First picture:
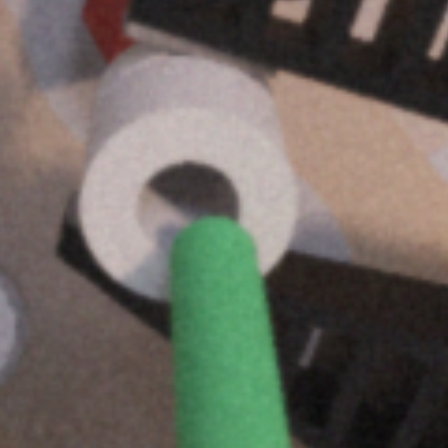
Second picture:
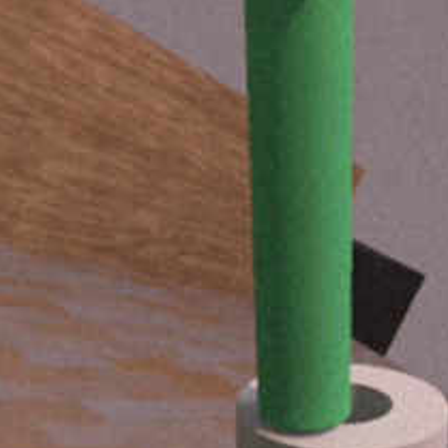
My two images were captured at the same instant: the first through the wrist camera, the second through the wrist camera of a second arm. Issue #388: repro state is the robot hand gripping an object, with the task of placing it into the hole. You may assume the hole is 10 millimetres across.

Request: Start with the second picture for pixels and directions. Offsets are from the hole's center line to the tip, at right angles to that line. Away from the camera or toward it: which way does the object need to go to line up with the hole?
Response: away

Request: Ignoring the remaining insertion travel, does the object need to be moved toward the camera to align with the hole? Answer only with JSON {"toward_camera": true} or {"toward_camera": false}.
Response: {"toward_camera": false}

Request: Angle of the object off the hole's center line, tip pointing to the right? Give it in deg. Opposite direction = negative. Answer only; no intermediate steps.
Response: 1

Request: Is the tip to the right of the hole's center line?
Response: No

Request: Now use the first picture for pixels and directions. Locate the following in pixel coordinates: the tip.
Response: [213, 256]

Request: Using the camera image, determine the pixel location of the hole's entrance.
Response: [188, 209]

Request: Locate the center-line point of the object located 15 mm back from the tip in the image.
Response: [222, 341]

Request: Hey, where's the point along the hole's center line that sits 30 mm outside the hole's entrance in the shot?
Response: [200, 383]

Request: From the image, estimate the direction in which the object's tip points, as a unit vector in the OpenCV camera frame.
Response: [-0.01, -0.46, 0.89]

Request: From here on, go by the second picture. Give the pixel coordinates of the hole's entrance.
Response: [341, 401]

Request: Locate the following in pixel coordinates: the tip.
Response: [304, 409]

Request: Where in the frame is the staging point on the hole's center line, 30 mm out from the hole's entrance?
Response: [348, 80]

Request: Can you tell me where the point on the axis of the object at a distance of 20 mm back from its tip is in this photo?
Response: [300, 192]

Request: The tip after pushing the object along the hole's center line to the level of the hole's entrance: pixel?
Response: [303, 417]

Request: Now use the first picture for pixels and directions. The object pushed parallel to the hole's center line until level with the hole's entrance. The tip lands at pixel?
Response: [213, 252]
